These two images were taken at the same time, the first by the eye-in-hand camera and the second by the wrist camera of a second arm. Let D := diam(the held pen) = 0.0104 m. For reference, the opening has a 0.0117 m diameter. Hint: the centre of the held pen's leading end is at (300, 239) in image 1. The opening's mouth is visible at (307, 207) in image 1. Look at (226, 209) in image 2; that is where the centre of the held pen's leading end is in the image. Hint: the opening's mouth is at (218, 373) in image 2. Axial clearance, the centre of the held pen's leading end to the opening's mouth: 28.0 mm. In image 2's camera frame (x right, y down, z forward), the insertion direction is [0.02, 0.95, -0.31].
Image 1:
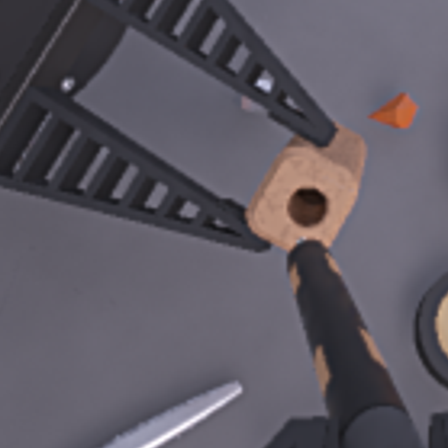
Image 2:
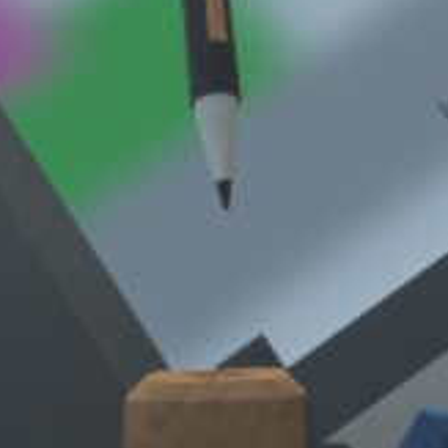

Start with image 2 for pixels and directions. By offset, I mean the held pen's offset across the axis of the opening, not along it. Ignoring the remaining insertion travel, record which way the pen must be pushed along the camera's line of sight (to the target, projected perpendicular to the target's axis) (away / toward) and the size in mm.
Toward, 2 mm
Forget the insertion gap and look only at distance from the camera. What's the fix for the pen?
Move it toward the camera.
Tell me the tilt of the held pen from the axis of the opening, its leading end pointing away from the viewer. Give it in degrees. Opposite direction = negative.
-9
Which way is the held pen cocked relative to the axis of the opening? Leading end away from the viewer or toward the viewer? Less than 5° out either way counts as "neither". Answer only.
toward
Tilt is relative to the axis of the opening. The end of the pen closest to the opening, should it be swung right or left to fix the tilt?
It should be swung left.
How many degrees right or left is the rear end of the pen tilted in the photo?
6° left.
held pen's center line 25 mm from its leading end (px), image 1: (310, 264)
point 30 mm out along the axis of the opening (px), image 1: (295, 233)
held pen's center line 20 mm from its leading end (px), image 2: (216, 111)
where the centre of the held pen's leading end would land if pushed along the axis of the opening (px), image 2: (224, 372)
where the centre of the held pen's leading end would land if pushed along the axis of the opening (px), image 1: (310, 213)
